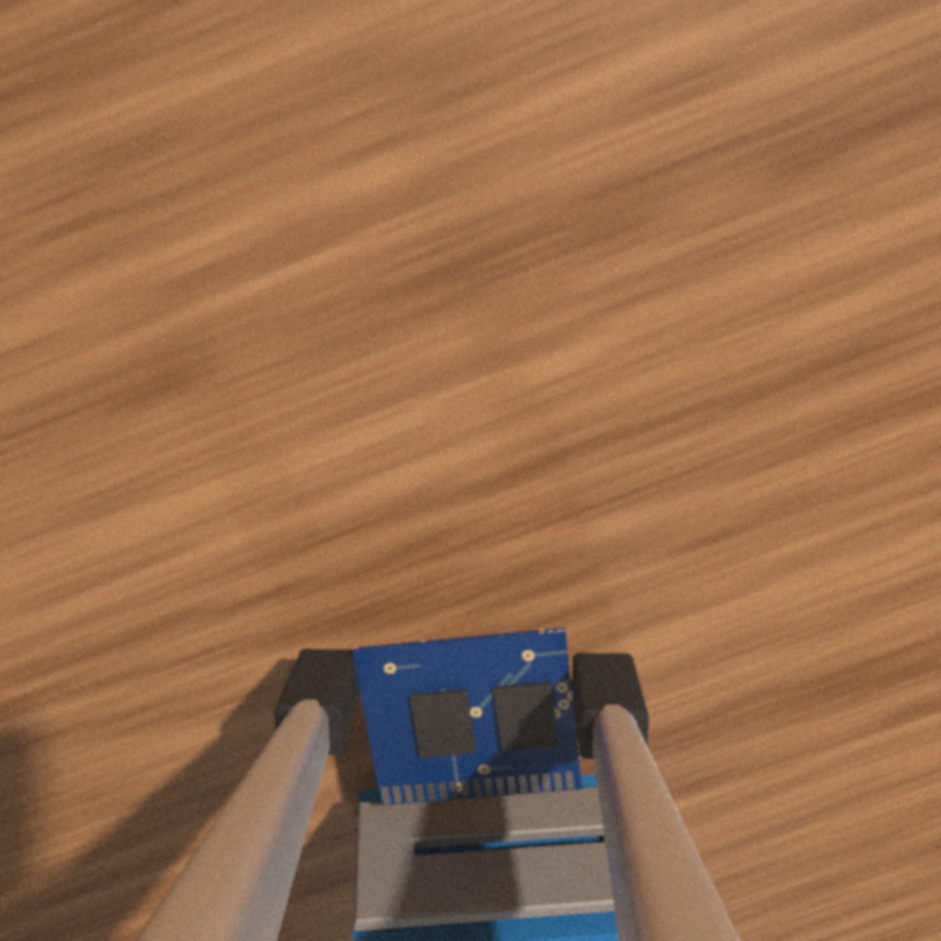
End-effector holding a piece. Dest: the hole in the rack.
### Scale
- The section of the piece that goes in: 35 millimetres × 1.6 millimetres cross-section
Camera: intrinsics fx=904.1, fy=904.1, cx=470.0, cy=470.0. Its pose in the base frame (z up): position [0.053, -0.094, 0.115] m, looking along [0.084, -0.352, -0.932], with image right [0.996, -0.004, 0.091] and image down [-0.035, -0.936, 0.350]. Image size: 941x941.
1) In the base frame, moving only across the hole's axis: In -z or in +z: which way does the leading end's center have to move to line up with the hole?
+z

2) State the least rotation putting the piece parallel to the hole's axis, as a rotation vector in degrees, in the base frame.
[3, 0, -7]

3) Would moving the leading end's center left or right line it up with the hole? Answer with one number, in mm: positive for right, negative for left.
6.9

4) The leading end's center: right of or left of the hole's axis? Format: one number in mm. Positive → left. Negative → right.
6.9

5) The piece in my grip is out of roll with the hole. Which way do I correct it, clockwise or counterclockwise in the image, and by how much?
Counterclockwise, by 7.1°.

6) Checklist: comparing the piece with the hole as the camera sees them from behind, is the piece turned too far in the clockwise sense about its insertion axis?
Yes

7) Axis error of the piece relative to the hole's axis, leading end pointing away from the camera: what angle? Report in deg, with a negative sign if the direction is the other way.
-1.8

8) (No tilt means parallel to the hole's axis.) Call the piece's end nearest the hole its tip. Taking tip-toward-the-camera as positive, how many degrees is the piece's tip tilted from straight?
1.8 degrees

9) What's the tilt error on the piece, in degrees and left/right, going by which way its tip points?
7.1° right

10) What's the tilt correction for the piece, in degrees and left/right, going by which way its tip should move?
7.1° left

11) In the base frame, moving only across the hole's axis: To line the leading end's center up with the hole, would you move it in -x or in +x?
+x

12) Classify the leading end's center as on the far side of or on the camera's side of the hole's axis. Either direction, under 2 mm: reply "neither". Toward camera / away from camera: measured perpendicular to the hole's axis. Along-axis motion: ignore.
far side
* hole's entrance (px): (520, 839)
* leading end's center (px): (481, 795)
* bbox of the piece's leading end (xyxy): [381, 784, 582, 806]
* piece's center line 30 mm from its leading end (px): (459, 643)
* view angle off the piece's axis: 51.9°
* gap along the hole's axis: 5.1 mm
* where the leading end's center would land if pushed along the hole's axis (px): (481, 818)
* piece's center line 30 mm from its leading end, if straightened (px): (481, 646)
